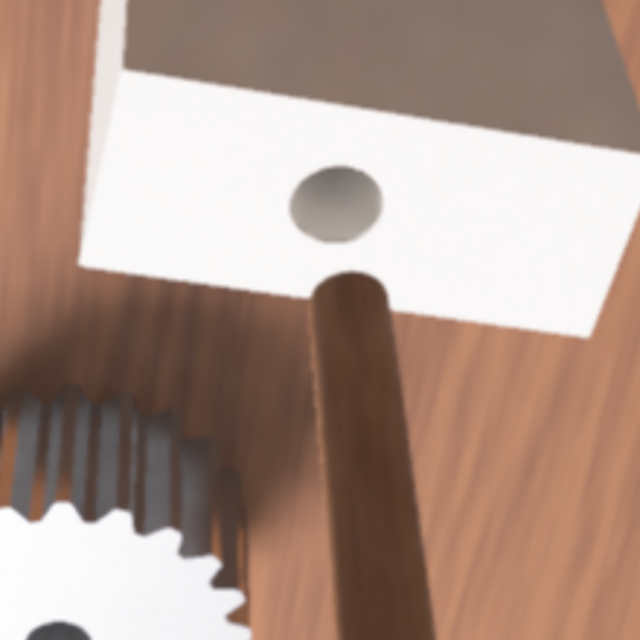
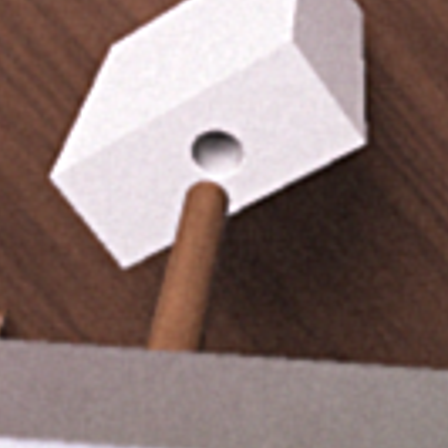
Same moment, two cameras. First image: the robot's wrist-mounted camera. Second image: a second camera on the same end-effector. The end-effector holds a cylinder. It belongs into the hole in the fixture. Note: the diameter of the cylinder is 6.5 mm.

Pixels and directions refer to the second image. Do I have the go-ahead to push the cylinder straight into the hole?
Yes. It's lined up and straight, so push it straight in.
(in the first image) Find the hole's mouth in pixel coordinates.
x=338, y=204
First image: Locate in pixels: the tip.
x=349, y=301
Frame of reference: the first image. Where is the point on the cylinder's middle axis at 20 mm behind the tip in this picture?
x=369, y=485
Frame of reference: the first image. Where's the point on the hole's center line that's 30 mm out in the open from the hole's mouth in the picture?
x=364, y=457
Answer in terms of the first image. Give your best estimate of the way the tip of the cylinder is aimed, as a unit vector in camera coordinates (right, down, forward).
[-0.10, -0.53, 0.84]
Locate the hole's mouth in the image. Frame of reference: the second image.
x=217, y=153
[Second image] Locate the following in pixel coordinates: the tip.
x=207, y=199
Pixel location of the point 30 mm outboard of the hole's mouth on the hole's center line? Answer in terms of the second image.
x=191, y=272
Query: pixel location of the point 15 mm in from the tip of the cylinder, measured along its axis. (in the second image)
x=193, y=263
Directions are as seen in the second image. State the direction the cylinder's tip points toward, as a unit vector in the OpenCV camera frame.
[0.17, -0.39, 0.91]
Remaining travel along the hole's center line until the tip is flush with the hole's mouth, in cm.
1.28 cm
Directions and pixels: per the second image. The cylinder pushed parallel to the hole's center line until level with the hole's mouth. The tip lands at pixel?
x=217, y=154
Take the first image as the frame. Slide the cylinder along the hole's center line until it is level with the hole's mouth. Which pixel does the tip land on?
x=338, y=204
